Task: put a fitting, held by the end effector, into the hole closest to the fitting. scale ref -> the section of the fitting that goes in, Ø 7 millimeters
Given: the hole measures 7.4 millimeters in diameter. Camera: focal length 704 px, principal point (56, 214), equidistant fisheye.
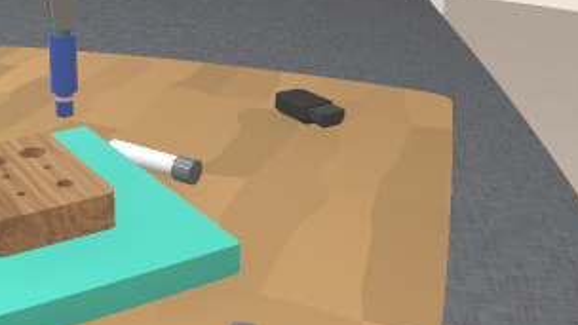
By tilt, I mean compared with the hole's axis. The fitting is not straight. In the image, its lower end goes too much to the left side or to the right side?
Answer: left
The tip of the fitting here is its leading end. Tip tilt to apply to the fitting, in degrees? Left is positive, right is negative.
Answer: -2.3°
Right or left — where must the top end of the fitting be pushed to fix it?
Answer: It must be pushed to the left.
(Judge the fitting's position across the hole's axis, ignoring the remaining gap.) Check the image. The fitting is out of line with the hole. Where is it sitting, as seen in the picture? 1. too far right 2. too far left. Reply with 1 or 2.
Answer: 1
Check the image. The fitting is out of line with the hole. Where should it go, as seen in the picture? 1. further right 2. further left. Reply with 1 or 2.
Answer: 2
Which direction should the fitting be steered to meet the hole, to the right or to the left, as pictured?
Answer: It should be steered to the left.
